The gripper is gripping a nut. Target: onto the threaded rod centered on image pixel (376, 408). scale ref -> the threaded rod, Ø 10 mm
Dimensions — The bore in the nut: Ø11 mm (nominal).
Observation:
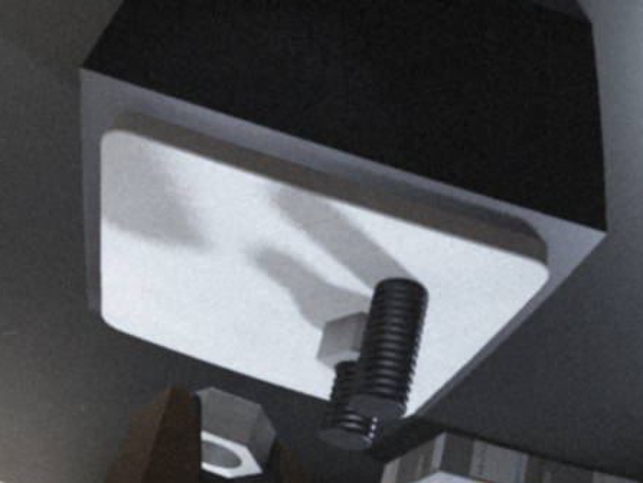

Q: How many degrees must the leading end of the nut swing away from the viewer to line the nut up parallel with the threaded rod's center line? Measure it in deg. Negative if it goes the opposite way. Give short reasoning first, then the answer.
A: If it were straight, the nut would be seen about 71° from end-on
It's seen about 65° from end-on
Its tail end leans 71 - 65 = 6° toward the viewer, so its leading end points away from the viewer
Final answer: -6
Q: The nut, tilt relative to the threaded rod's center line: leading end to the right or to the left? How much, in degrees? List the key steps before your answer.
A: Leading end at (227, 414)
10 mm back along its center line: (209, 461)
If it were straight, that would be at (210, 463)
The difference has a component of 1.3 px to the left
At about 5.78 px/mm, that's 1.3 / 5.78 = 0.2 mm
Its tail end leans asin(0.2 / 10) = 1° that way, so its leading end points to the right
Final answer: Right, 1°
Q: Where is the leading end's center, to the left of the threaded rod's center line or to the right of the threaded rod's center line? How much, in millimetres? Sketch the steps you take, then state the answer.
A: Leading end at (227, 414), threaded rod at (376, 408)
Gap along the axis ≈ 1.2 mm
Pushed straight on, it lands at (229, 408)
Its miss has a component of 140.8 px to the left
Scale that way ≈ 5.93 px/mm
Offset = 140.8 / 5.93 = 23.7 mm
Final answer: Left, 23.7 mm
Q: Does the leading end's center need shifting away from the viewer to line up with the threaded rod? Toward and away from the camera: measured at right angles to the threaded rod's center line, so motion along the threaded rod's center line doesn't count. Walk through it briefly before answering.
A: Leading end at (227, 414), threaded rod at (376, 408)
Gap along the axis ≈ 1.2 mm
Pushed straight on, it lands at (229, 408)
Its miss has a component of 35.9 px away from the viewer
Scale that way ≈ 2.06 px/mm
Offset = 35.9 / 2.06 = 17.4 mm
Final answer: No
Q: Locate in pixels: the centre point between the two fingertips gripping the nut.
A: (218, 429)
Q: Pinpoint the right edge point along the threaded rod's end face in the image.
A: (405, 415)
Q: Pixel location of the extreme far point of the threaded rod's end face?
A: (371, 418)
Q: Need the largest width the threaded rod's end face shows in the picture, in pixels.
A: 60 px
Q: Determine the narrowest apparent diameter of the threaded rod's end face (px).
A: 22 px
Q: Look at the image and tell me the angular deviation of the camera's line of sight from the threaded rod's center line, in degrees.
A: 68°
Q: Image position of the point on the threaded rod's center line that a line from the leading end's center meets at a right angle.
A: (374, 415)
